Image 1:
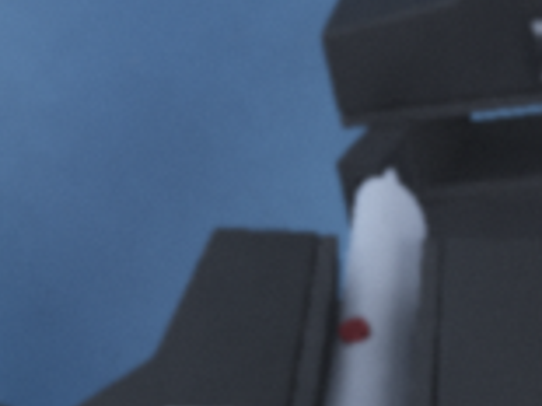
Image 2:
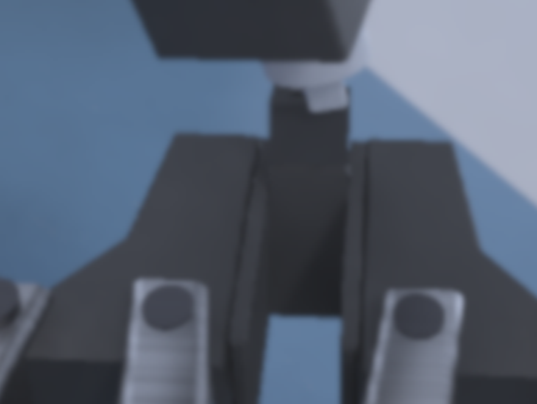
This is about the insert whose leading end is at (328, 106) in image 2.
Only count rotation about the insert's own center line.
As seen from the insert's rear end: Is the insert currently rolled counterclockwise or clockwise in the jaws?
Counterclockwise
